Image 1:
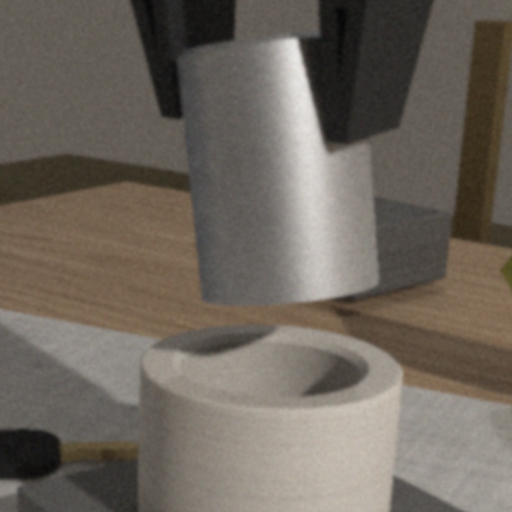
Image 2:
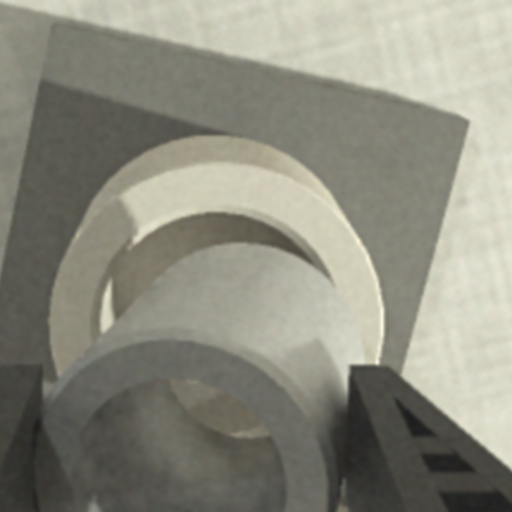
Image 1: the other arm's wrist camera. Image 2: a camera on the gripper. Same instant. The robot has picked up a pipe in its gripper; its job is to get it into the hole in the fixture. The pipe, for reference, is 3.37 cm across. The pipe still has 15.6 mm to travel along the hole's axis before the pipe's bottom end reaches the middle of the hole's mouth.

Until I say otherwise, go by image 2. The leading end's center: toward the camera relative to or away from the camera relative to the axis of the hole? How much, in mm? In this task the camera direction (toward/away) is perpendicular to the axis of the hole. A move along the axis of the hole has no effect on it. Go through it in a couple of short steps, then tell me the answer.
Image 2: leading end at (244, 359), hole at (216, 328)
Image 1: leading end at (289, 290), hole at (270, 362)
Let g be the gap along the axis, d the offset away from image 2's camera, and s the offset to the right in image 2
s ≈ 3.8 mm
In image 2 it looks 4.6 mm out along the axis: 0.28 g + 0.96 d - 0.03 s = 4.6
In image 1 it looks 14.0 mm out along the axis: 0.95 g - 0.27 d - 0.18 s = 14.0
Solving: g = 15.6 mm, d = 0.4 mm
=> 0.4 mm away
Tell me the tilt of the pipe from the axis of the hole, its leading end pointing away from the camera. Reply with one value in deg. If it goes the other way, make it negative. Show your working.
Leading end at (244, 359)
30 mm back along its center line: (205, 432)
If it were straight, that would be at (253, 436)
The difference has a component of 6.3 px toward the camera
At about 8.06 px/mm, that's 6.3 / 8.06 = 0.8 mm
Its tail end leans asin(0.8 / 30) = 2° that way, so its leading end points away from the camera
=> 2
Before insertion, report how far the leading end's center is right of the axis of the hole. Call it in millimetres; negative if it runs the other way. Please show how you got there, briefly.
Leading end at (244, 359), hole at (216, 328)
Gap along the axis ≈ 15.6 mm
Pushed straight in, it lands at (240, 329)
Its miss has a component of 24.5 px right
Scale that way ≈ 6.48 px/mm
Offset = 24.5 / 6.48 = 3.8 mm
=> 3.8
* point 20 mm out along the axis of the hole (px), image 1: (275, 264)
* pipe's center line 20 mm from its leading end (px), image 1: (280, 184)
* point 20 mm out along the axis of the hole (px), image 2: (218, 368)
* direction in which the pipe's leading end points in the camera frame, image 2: [0.19, -0.18, 0.97]
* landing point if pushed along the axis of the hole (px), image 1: (284, 367)
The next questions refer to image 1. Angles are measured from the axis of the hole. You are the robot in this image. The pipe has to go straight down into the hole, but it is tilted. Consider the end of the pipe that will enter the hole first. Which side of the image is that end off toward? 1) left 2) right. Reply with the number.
2
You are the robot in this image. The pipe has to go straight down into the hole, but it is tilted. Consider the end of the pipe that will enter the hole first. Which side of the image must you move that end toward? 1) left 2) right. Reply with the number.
1
